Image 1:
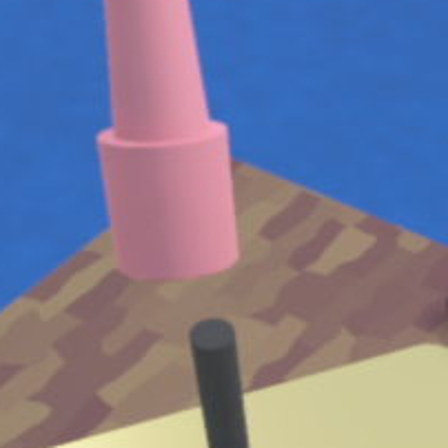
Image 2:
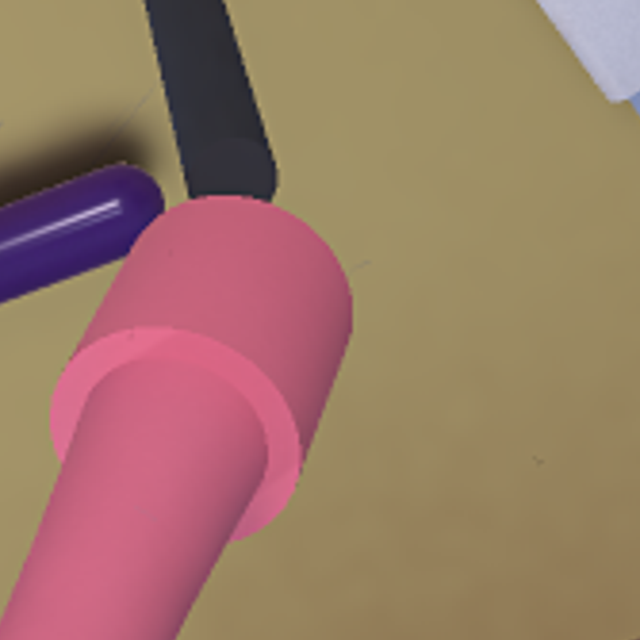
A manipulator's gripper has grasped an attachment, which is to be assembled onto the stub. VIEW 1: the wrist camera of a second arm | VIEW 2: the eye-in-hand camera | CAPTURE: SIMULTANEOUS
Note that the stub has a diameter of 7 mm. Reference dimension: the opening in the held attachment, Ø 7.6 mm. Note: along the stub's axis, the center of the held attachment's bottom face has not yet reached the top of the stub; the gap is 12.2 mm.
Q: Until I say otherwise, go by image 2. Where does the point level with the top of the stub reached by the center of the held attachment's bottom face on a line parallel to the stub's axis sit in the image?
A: [217, 227]
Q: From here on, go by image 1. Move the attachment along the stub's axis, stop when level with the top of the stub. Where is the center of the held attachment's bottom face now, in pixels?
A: [189, 328]
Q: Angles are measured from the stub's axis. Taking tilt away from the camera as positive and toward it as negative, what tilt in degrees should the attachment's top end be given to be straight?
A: -21°
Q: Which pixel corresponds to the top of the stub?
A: [211, 333]
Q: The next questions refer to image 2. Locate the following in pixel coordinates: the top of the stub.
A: [232, 182]
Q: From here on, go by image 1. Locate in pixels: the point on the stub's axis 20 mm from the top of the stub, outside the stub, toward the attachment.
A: [195, 221]
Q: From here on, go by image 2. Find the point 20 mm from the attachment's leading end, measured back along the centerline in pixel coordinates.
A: [163, 463]
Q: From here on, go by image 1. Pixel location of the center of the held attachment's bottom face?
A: [178, 262]
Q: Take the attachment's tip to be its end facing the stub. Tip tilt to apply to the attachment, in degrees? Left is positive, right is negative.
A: -2°
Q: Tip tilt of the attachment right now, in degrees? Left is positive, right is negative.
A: +2°
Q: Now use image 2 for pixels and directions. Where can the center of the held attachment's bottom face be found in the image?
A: [236, 304]
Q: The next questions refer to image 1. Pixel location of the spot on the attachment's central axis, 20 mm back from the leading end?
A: [159, 113]
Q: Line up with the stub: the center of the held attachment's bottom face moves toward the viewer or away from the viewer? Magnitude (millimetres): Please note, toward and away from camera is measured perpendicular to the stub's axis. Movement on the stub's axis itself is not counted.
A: 2 mm toward
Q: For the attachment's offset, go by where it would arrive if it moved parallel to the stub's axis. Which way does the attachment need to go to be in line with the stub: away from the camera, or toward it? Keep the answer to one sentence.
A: It needs to go toward the camera.
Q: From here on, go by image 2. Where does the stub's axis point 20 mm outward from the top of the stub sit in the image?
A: [267, 312]
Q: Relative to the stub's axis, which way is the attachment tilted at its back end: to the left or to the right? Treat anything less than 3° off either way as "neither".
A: Left
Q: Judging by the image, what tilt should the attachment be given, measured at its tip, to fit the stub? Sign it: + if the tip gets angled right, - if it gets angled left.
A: -21°
